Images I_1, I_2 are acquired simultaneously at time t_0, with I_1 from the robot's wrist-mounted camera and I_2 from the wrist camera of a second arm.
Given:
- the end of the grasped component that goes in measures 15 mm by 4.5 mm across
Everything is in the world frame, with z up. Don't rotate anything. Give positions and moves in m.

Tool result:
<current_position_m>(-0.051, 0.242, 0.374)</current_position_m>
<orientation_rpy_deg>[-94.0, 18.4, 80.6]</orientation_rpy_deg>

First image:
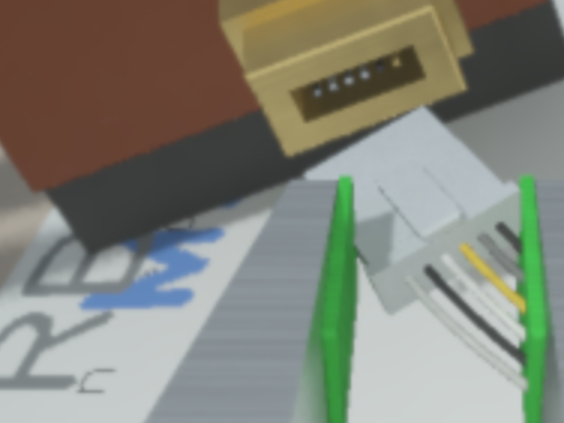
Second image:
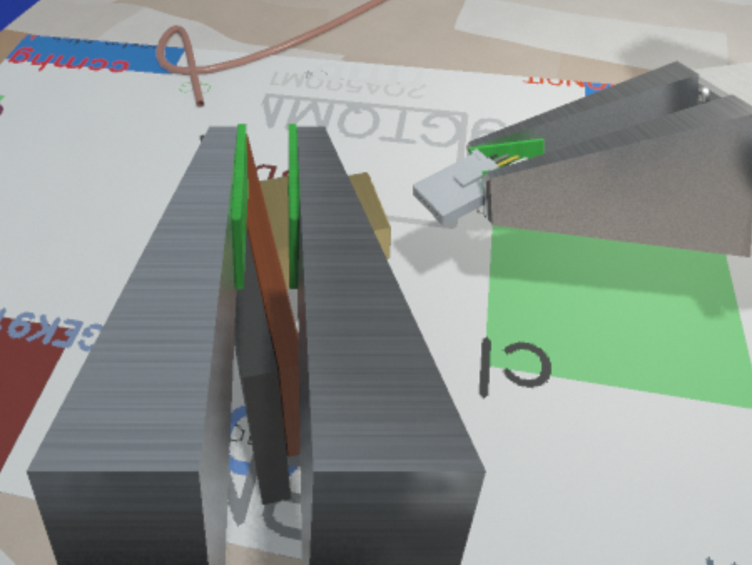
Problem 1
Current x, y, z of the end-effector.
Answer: (-0.051, 0.242, 0.374)

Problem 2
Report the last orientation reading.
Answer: [-94.0, 18.4, 80.6]
